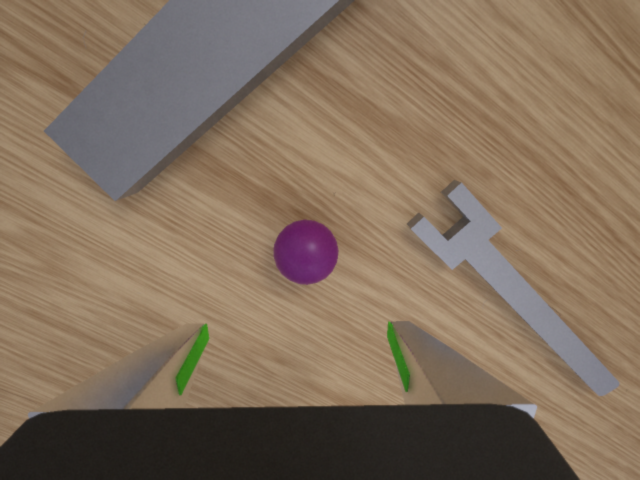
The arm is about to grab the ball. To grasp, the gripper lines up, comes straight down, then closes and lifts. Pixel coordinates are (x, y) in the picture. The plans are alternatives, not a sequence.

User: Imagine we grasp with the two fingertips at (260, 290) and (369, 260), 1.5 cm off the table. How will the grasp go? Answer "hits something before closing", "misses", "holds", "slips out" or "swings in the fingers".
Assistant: slips out

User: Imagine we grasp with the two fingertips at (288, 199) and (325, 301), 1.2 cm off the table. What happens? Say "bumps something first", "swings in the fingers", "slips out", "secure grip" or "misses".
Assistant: secure grip

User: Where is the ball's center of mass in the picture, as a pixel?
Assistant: (306, 252)

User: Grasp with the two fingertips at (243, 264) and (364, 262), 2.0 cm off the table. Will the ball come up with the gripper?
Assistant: Yes

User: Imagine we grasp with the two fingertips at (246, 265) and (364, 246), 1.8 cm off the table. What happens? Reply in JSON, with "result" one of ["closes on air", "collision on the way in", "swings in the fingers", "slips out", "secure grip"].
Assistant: {"result": "secure grip"}
